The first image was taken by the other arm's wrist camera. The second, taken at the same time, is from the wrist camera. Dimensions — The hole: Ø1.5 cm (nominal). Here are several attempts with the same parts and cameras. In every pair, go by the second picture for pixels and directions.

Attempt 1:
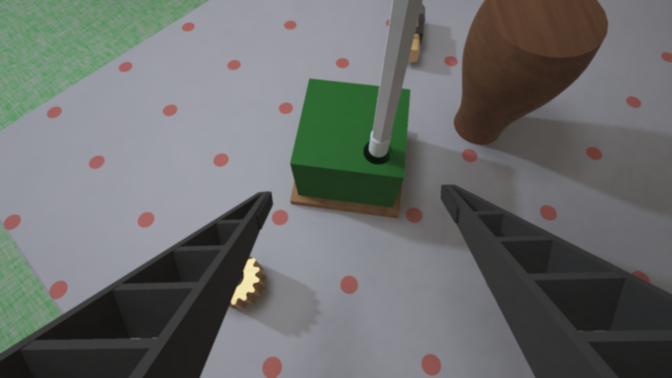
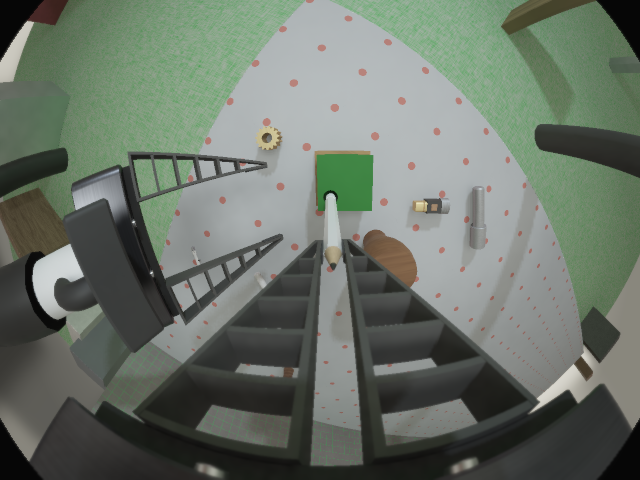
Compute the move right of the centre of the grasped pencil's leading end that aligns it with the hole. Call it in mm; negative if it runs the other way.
0.0
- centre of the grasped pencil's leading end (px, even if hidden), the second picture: [330, 197]

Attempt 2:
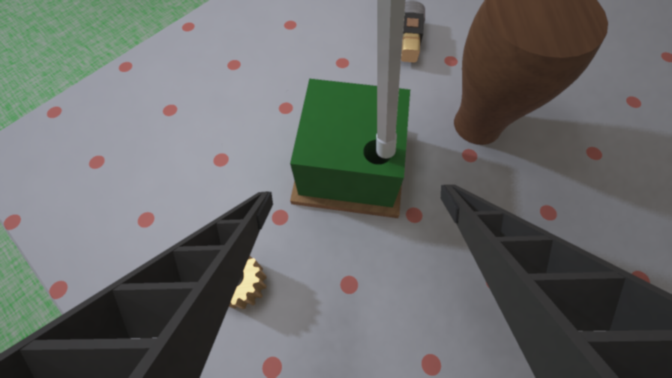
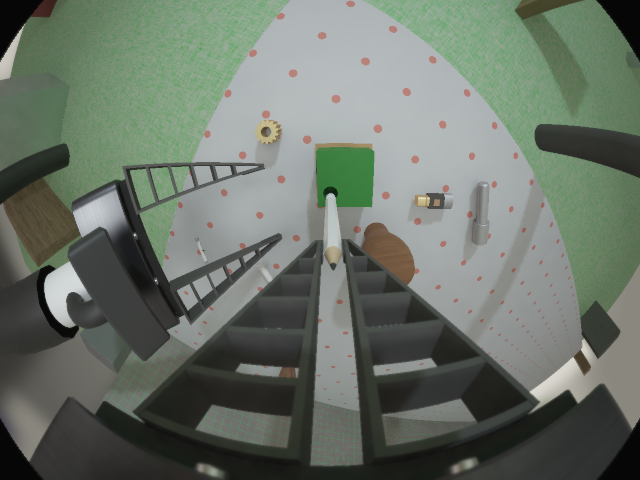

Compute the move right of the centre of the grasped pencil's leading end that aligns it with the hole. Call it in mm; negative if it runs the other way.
-0.4
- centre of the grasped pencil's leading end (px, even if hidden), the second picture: [330, 197]
